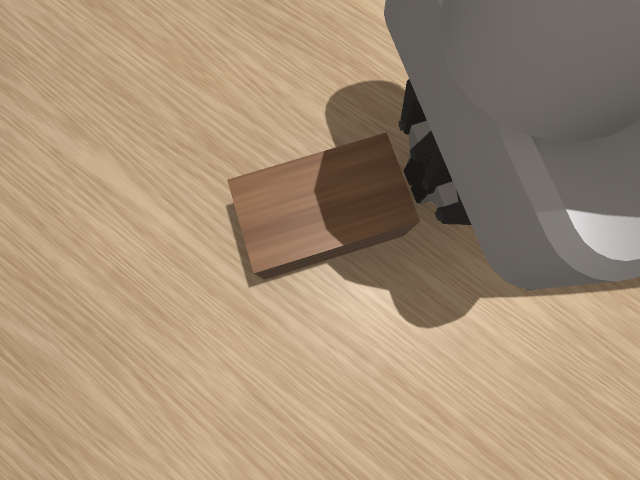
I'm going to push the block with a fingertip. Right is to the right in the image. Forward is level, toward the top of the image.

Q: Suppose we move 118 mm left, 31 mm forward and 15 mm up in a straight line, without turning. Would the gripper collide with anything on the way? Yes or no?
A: Yes
